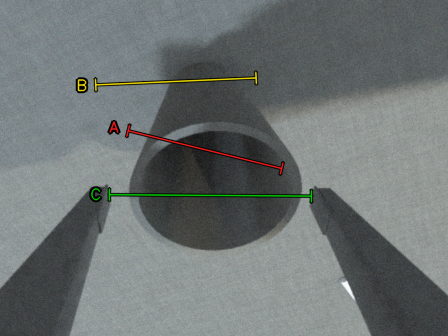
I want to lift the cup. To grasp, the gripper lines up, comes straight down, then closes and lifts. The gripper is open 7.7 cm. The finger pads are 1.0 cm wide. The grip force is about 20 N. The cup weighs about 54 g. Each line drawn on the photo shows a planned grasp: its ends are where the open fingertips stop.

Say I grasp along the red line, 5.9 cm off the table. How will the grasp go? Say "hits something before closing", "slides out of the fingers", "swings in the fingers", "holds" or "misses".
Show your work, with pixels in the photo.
Open fingertips: [128, 130] and [281, 168]
Way in: clear.
The fingers overlap it by 3.1 cm from their tips.
Width at the pads: 6.3 cm
Once gripped, the pads press on it head-on.
Weight: about 54 g
Center of mass: [207, 132], 0.1 cm horizontally from the middle of where it's gripped
The pads can hold that.
Answer: holds
